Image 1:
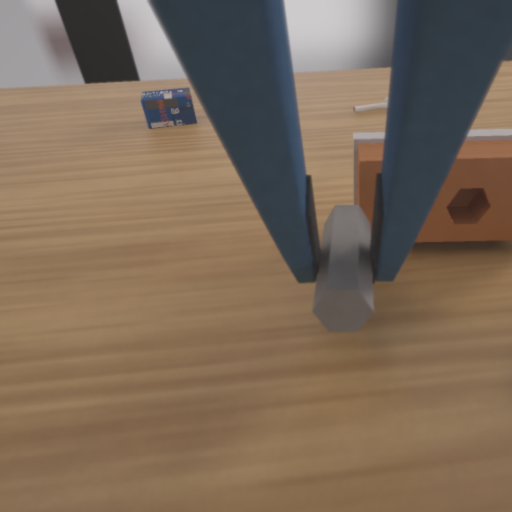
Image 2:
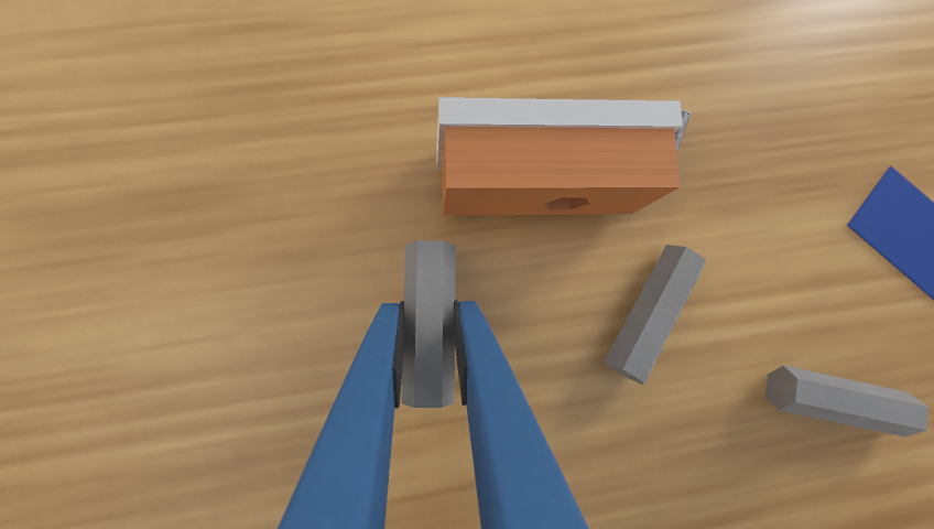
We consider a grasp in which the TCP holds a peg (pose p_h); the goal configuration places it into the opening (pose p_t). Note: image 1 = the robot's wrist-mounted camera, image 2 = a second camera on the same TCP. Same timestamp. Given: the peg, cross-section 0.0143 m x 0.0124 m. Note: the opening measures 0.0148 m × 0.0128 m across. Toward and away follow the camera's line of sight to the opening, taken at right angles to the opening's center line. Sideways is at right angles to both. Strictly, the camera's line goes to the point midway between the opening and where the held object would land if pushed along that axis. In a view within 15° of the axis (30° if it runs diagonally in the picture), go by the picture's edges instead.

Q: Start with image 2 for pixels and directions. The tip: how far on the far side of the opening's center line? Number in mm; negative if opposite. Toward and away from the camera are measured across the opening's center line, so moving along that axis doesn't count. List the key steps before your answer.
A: Image 2: tip at [430, 244], opening at [566, 204]
Image 1: tip at [347, 223], opening at [468, 206]
Let g be the gap along the axis, d the offset away from image 2's camera, and s the offset to the right in image 2
s ≈ -39.8 mm
In image 2 it looks 8.1 mm out along the axis: 0.97 g + 0.25 d + 0.04 s = 8.1
In image 1 it looks -14.1 mm out along the axis: 0.5 g + 0.79 d + 0.35 s = -14.1
Solving: g = 12.0 mm, d = -7.8 mm
Final answer: -7.8

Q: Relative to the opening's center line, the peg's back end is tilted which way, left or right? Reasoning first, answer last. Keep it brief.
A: Tip at [430, 244]
30 mm back along its center line: [428, 352]
If it were straight, that would be at [432, 352]
The difference has a component of 3.7 px left
At about 3.6 px/mm, that's 3.7 / 3.6 = 1.0 mm
Its back end leans asin(1.0 / 30) = 2° that way, so its tip points right
Final answer: Left

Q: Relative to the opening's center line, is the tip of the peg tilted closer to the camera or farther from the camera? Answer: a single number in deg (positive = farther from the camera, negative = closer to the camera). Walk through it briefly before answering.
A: Tip at [430, 244]
30 mm back along its center line: [428, 352]
If it were straight, that would be at [432, 352]
The difference has a component of 0.1 px closer to the camera
At about 0.63 px/mm, that's 0.1 / 0.63 = 0.2 mm
Its back end leans asin(0.2 / 30) = 0° that way
Final answer: 0

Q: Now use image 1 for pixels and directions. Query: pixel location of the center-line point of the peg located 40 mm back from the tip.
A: [343, 302]

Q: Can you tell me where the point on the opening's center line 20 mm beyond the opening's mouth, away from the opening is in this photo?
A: [484, 236]

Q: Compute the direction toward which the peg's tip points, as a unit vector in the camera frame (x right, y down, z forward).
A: [0.04, -0.64, 0.77]

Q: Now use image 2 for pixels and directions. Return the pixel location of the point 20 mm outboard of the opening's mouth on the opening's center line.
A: [570, 270]

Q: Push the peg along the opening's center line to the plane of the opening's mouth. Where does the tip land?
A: [430, 203]

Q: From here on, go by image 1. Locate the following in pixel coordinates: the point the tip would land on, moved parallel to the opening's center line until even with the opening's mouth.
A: [346, 206]
